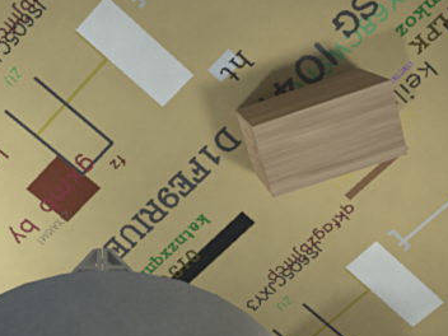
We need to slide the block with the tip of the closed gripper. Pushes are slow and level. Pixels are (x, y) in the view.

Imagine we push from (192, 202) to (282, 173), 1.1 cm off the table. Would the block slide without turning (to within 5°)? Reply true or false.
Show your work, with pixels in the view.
In the view, it goes mostly right.
The center of mass is at (317, 131). Projected to the push's height, it's at (314, 128).
The push's line passes below the center of mass.
Pushing right, below the center of mass, turns it counterclockwise.
Answer: false
